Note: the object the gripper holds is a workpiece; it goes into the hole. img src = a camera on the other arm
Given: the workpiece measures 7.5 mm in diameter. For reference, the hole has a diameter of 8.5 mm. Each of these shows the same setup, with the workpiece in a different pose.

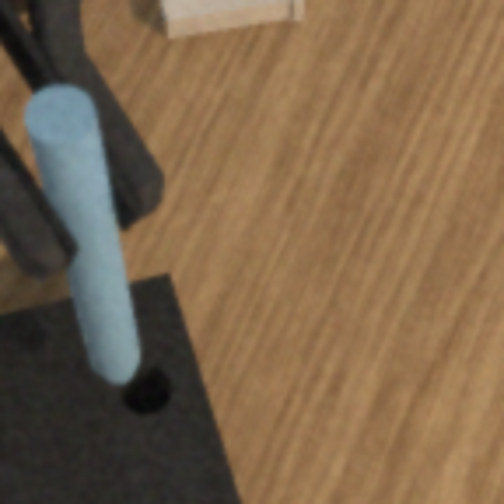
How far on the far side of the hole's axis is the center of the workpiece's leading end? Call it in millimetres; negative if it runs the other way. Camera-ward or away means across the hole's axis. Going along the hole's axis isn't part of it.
-0.8

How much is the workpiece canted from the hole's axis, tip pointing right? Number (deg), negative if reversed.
0.0

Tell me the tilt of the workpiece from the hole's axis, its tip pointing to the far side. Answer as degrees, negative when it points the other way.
0.0
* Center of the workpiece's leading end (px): [118, 369]
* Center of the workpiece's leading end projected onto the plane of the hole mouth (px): [124, 399]

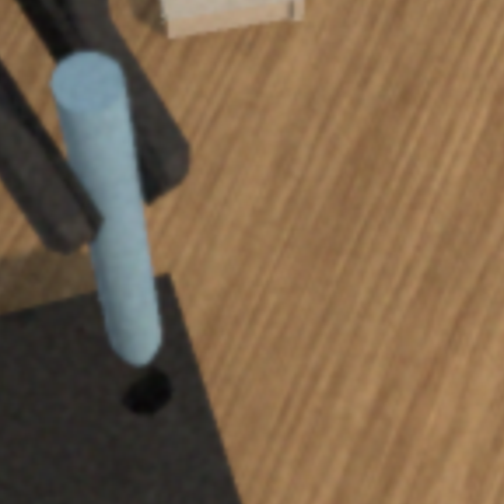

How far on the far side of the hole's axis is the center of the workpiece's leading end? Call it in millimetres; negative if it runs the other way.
0.0

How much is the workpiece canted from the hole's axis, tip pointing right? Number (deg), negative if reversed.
0.0

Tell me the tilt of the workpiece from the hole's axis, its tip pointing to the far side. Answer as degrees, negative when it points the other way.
0.0
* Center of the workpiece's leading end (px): [138, 350]
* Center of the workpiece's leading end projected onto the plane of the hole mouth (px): [145, 390]

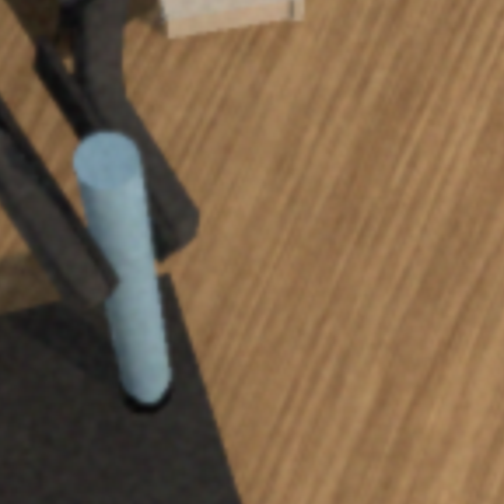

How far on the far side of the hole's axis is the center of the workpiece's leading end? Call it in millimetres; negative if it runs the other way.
0.1

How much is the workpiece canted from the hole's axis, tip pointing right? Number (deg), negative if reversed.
-0.1

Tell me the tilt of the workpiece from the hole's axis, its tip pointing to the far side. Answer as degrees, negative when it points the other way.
0.0
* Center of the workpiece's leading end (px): [148, 389]
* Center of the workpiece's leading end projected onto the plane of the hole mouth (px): [148, 389]

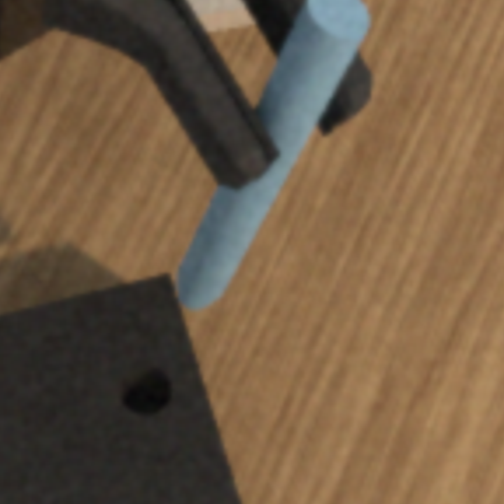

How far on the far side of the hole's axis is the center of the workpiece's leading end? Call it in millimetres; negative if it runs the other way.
8.9

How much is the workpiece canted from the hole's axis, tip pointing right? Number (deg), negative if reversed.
-19.2

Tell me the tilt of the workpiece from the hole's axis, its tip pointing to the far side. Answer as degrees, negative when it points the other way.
-1.2
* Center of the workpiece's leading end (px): [192, 296]
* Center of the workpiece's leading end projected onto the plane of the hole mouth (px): [195, 333]

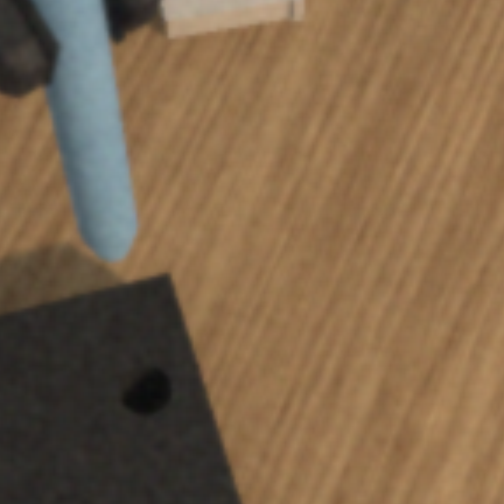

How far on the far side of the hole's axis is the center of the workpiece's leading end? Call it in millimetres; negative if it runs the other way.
1.9

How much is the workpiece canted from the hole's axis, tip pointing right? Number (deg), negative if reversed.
0.0

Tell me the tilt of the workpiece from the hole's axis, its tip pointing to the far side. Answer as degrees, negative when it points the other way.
0.0
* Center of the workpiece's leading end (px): [111, 245]
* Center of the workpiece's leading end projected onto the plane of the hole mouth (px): [138, 380]

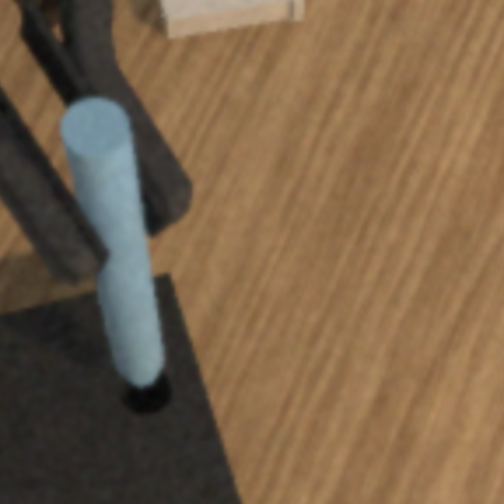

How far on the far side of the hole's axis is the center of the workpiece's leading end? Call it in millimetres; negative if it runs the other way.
0.2

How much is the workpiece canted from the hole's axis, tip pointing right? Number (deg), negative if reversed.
0.0

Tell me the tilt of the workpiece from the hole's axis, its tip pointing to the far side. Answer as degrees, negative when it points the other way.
0.0
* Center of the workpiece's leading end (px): [141, 372]
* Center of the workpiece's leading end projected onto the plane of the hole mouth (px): [144, 389]

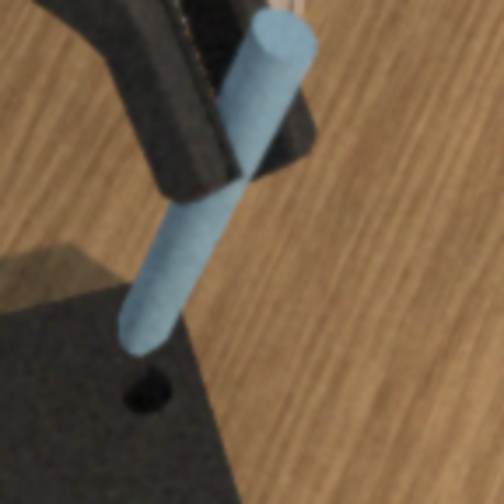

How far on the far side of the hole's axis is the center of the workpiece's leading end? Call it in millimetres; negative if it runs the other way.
0.2

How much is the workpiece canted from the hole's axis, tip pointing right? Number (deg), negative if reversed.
-22.0

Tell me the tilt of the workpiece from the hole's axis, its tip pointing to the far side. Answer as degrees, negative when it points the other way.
-3.7
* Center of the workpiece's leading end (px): [135, 341]
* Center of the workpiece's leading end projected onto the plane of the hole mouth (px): [144, 389]

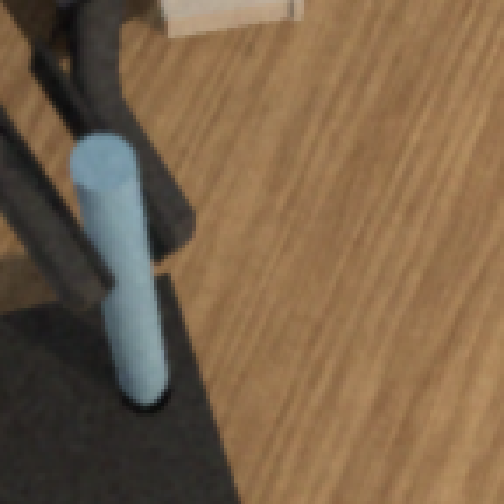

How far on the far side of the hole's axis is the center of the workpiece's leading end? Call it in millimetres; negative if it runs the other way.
-0.1

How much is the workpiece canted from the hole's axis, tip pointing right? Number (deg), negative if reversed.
0.0

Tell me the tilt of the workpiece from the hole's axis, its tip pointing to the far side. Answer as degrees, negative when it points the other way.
0.0
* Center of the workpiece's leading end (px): [145, 390]
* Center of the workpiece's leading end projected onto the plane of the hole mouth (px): [145, 390]
